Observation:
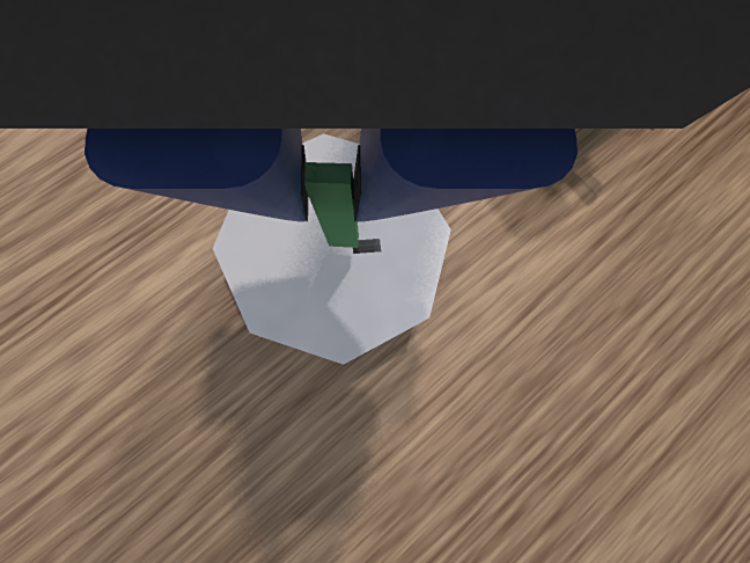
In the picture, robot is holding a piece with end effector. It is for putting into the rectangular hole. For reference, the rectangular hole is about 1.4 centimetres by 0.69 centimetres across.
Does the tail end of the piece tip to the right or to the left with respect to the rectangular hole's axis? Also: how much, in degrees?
Left, 5.3 deg
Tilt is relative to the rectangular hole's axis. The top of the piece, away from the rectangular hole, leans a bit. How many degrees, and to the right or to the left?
5.3° to the left
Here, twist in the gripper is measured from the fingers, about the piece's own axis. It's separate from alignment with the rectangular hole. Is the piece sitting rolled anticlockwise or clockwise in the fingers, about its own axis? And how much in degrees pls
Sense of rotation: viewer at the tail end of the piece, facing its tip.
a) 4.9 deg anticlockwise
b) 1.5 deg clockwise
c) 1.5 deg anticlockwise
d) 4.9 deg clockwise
d
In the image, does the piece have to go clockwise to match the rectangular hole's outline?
No.
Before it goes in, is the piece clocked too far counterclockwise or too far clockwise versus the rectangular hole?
clockwise
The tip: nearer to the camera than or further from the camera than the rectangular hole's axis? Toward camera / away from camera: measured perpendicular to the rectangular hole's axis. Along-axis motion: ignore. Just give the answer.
Nearer
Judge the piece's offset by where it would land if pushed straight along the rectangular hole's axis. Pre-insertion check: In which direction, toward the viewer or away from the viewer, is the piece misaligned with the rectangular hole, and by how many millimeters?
Toward the viewer, 4 mm
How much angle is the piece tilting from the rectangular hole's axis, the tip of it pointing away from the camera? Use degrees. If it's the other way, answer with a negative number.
1.9
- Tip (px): [343, 240]
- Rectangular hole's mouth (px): [366, 246]
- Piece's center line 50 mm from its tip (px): [334, 200]
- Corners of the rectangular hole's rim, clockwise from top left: [351, 240], [379, 238], [381, 251], [353, 253]
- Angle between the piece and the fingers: 5.7 deg
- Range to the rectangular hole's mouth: 18.6 cm
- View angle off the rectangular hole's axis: 16.2 deg
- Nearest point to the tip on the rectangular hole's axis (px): [369, 238]
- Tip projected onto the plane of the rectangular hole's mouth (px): [343, 248]
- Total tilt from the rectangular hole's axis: 5.7 deg
